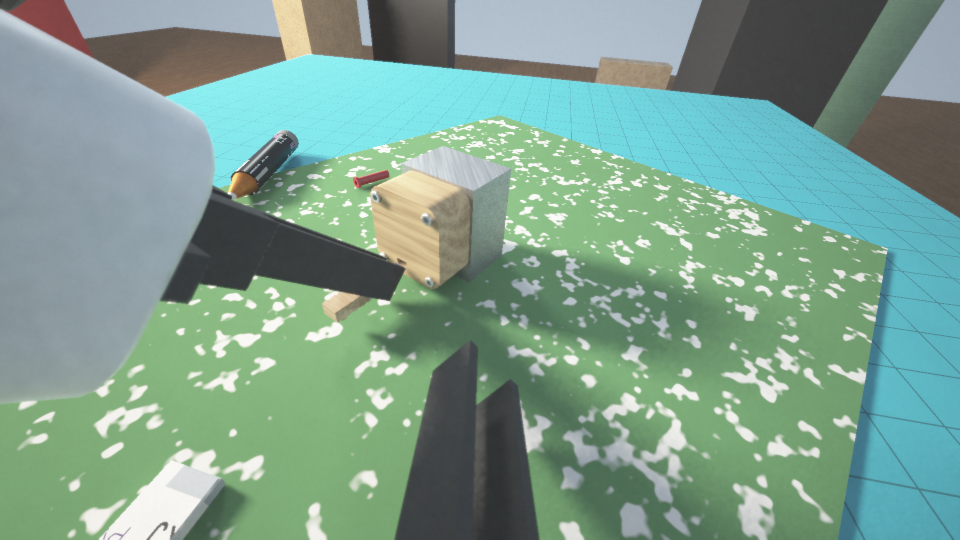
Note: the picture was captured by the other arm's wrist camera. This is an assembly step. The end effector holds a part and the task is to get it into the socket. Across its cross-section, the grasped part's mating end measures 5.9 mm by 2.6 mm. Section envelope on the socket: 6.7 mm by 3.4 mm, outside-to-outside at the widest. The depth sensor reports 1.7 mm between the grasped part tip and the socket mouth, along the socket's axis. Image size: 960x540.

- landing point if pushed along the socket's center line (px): [402, 265]
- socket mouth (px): [402, 262]

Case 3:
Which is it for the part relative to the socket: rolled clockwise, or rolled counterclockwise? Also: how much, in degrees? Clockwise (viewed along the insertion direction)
Hard to tell from this view: somewhere between 30 degrees clockwise and 8 degrees counterclockwise. A closer look or another angle would help.
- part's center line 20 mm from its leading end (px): [369, 287]

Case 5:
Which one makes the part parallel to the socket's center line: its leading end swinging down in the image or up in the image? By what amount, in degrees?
0 degrees

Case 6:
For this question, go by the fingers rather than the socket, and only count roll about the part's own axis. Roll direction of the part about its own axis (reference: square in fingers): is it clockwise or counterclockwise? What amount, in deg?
Unclear from this view: somewhere between 16 degrees clockwise and 22 degrees counterclockwise. I'd look again from closer, or from another side.
